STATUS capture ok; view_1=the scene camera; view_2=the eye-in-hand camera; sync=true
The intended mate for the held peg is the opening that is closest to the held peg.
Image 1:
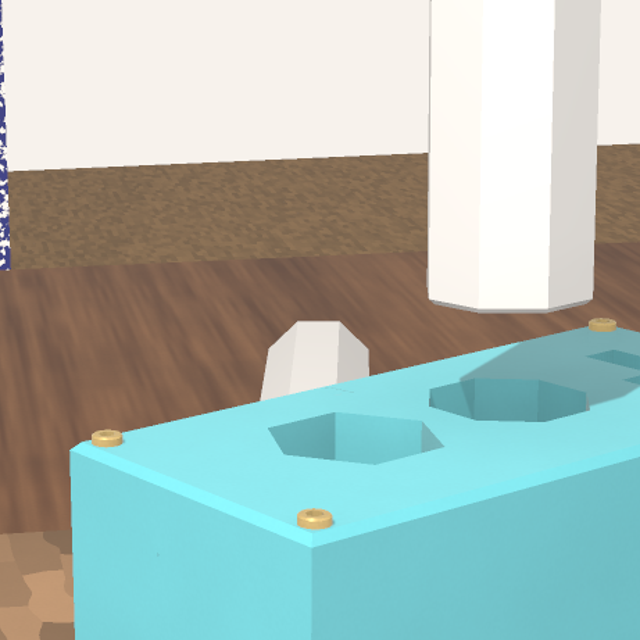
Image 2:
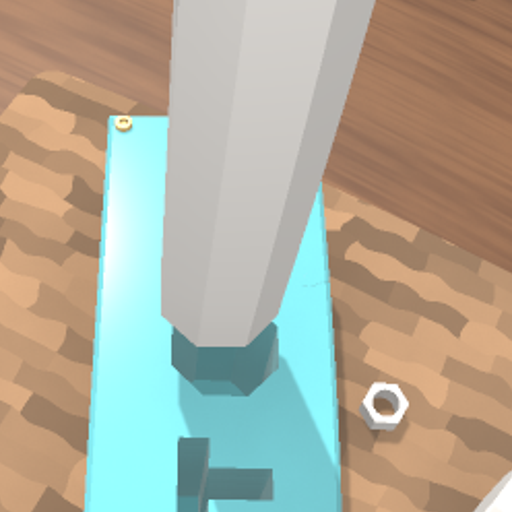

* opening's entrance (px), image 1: (508, 399)
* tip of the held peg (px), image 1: (508, 297)
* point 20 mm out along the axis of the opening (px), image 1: (510, 307)
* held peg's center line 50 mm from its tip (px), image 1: (512, 54)
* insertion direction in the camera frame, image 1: [0.04, 0.97, 0.25]
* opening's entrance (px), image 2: (225, 345)
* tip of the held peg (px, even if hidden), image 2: (218, 295)
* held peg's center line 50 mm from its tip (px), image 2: (236, 197)
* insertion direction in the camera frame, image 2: [0.03, 0.41, 0.91]
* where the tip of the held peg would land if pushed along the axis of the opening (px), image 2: (213, 331)
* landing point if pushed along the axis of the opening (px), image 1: (505, 406)

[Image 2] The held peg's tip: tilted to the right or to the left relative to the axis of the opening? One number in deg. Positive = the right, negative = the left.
-1.3

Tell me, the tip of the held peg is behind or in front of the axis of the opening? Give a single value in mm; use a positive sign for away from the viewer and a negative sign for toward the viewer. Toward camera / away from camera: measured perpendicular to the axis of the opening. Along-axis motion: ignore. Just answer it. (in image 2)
4.0

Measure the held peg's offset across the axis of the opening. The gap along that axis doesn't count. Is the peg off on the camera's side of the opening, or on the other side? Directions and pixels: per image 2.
the other side

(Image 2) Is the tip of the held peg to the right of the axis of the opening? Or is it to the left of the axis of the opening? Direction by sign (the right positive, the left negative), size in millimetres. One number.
-4.1

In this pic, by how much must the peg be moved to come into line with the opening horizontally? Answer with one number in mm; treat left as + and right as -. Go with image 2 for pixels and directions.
-4.1 mm
